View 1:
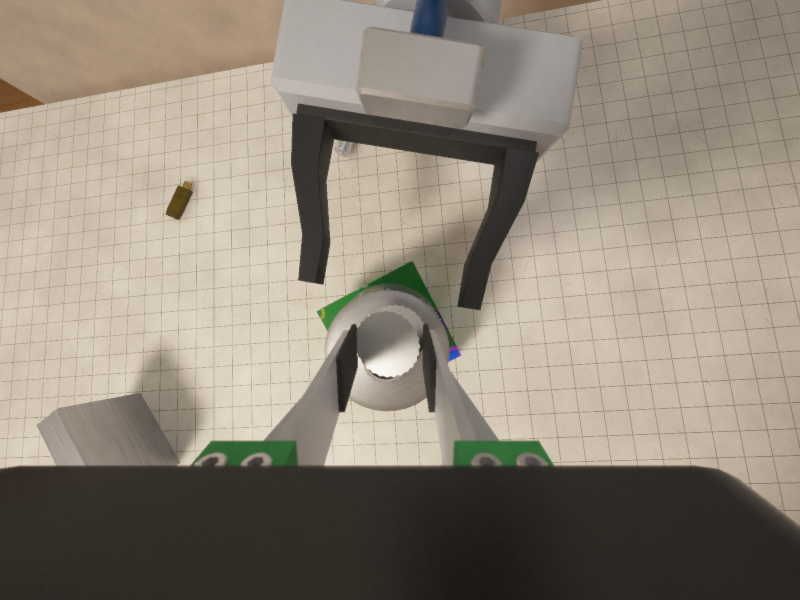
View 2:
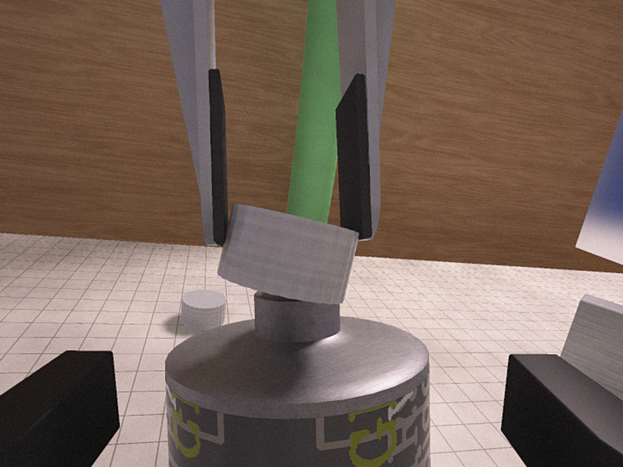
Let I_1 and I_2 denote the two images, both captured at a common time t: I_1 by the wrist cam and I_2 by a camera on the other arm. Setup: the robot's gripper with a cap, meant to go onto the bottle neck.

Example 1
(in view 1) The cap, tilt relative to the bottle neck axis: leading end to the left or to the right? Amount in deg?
15° right

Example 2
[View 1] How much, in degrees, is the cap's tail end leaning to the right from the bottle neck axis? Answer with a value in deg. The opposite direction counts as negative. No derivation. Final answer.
-15

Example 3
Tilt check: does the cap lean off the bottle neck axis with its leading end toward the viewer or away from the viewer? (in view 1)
Toward

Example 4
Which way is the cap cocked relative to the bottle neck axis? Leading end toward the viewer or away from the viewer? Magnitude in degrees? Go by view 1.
2° toward

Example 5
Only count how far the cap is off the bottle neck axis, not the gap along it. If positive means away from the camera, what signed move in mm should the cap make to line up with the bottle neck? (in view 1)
+15.5 mm

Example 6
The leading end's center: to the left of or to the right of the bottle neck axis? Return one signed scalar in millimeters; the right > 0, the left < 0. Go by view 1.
+4.0

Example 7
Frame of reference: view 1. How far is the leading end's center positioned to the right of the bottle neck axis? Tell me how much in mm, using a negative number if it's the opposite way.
+4.0
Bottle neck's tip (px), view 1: (385, 361)
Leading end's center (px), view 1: (396, 335)
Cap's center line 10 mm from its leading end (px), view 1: (390, 340)
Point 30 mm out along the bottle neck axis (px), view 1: (382, 384)
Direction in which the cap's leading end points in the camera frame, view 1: [0.25, -0.14, 0.96]
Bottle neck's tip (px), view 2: (296, 291)
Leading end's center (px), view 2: (281, 286)
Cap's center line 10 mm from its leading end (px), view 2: (290, 246)
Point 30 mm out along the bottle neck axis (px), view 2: (294, 183)
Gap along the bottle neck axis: 4.1 mm
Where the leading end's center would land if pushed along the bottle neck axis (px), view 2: (281, 303)
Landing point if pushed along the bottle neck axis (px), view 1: (396, 333)

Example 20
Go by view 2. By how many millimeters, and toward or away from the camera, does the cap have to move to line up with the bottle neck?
15.5 mm away from the camera.

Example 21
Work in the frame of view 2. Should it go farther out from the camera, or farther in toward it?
Farther out from the camera, 15.5 mm.

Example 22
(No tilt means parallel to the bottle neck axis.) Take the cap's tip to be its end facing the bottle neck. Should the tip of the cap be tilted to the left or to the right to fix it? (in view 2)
The tip should be tilted to the right.
